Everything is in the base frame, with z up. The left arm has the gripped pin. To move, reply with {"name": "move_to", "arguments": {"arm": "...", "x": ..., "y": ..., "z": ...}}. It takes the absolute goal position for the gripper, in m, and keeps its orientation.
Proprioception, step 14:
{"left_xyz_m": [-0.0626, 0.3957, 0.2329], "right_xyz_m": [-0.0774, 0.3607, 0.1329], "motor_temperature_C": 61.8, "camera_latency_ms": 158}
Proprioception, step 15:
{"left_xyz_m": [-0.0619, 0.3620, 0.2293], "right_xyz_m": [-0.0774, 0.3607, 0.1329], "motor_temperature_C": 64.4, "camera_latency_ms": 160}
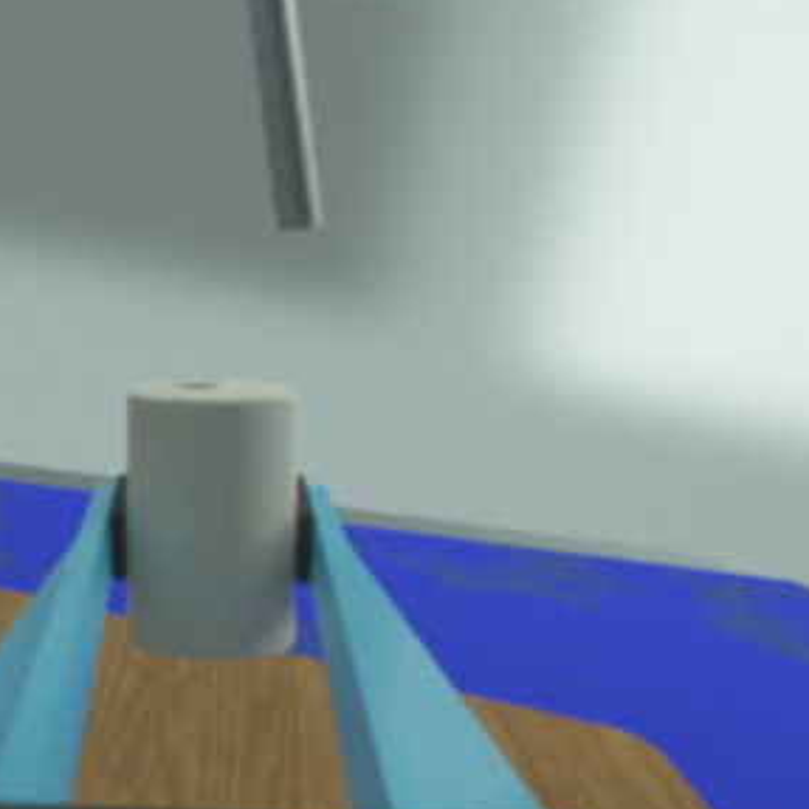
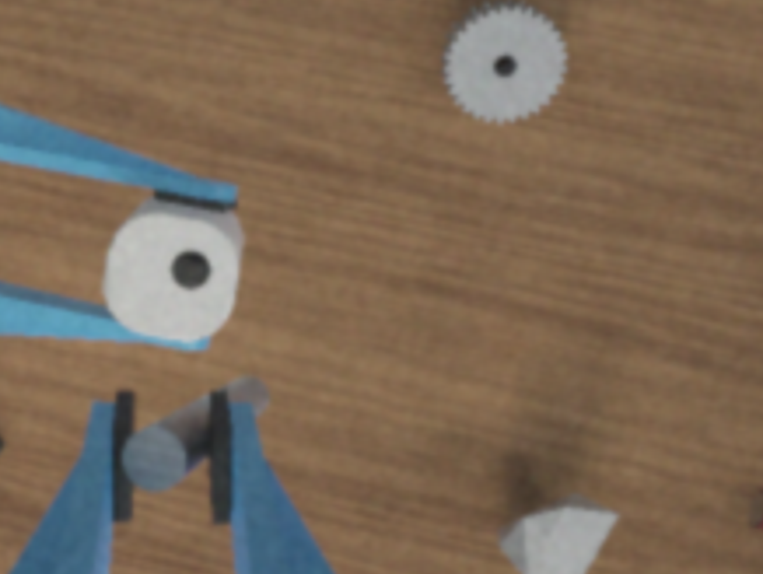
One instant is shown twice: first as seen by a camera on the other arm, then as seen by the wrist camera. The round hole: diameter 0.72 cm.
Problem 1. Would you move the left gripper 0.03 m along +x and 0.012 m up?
{"name": "move_to", "arguments": {"arm": "left", "x": -0.0319, "y": 0.3620, "z": 0.2413}}

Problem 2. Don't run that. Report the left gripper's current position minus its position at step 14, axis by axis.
[0.0007, -0.0337, -0.0036]

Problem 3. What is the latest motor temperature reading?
64.4 C
